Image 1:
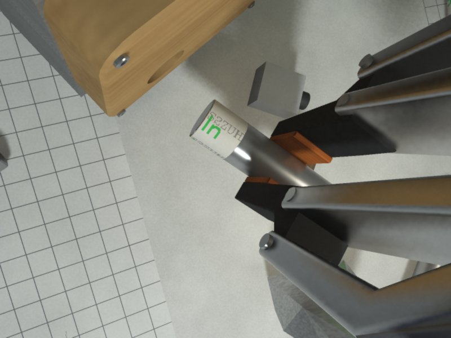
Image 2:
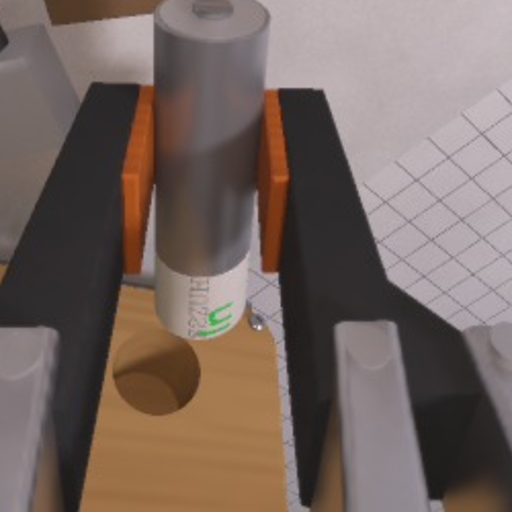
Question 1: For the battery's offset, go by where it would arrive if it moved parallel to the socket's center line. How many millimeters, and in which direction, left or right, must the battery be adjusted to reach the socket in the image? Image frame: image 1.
2.4 mm, right

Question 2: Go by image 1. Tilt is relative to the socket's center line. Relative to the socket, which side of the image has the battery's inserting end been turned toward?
Left

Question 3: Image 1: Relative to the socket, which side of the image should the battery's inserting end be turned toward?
Right

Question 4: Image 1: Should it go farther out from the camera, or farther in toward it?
Farther out from the camera, 0.7 mm.

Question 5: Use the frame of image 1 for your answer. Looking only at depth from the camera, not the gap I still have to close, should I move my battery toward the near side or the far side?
Toward the far side.

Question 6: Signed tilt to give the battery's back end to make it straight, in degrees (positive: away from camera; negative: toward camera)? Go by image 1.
-5.8°

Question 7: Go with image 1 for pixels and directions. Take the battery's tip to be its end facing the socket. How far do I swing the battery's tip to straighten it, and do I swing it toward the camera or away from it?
5.8°, away from the camera

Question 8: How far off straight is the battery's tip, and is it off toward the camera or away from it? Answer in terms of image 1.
5.8°, toward the camera
